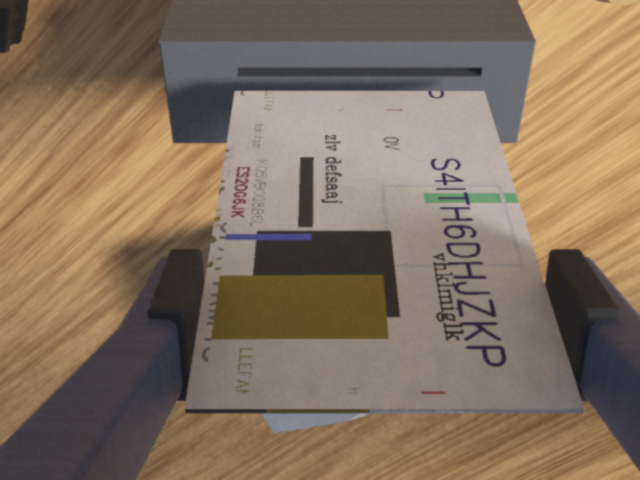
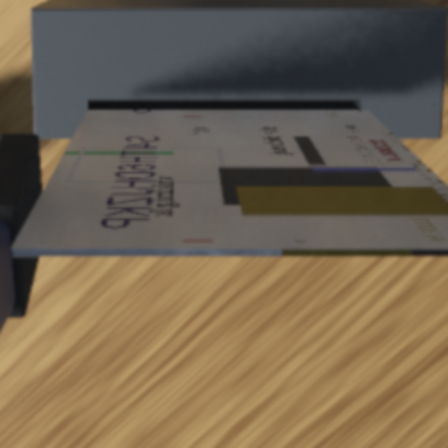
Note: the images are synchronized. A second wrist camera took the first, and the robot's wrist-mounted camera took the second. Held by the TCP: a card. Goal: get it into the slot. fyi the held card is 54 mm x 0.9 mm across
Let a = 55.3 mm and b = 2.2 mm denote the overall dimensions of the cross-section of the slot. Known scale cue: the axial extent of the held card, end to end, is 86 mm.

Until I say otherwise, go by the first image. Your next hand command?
It's lined up and straight, so slide it straight in.
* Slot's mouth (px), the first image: [359, 71]
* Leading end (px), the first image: [359, 92]
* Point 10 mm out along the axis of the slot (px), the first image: [361, 94]
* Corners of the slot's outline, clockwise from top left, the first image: [237, 67], [481, 67], [480, 76], [237, 76]
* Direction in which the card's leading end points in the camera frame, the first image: [0.00, -0.64, 0.77]
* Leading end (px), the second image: [227, 111]
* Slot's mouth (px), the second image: [224, 105]
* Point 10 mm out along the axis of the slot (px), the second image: [226, 113]
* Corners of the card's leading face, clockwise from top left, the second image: [95, 109], [360, 109], [360, 114], [95, 114]
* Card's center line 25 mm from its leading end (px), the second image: [234, 138]
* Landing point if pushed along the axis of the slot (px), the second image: [225, 104]
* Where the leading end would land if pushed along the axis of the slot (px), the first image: [358, 72]
